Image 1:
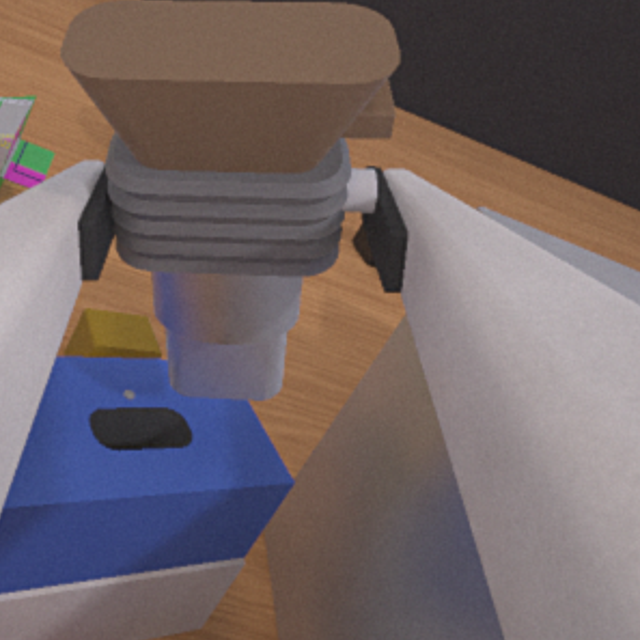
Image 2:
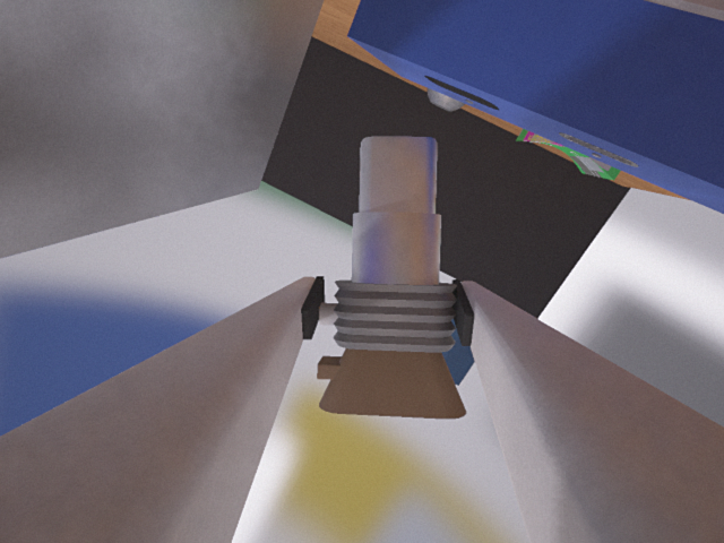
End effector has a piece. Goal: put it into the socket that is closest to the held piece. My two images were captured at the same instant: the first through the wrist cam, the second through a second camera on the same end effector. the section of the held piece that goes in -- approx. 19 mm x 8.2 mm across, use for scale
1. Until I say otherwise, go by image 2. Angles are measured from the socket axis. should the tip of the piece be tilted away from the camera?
no

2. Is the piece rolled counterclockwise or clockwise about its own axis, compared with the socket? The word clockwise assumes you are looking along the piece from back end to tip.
Clockwise

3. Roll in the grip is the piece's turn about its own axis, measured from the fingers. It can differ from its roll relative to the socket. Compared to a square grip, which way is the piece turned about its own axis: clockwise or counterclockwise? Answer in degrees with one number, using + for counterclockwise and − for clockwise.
0.0

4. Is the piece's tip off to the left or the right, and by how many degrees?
The left, 24.3°
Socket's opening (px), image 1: (142, 427)
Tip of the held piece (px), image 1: (225, 378)
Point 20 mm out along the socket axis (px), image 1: (189, 342)
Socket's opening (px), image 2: (461, 92)
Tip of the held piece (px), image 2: (398, 141)
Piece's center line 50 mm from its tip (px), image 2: (393, 340)
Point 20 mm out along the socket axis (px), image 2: (421, 171)
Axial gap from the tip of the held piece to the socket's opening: 16 mm
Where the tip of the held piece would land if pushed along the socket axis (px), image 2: (428, 76)
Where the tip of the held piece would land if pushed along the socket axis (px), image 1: (186, 443)

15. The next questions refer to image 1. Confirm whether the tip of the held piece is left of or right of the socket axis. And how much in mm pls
Right, 8 mm

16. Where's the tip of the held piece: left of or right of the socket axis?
Right

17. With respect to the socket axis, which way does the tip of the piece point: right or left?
Right

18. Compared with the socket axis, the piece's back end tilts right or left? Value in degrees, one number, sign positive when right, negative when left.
-17.0
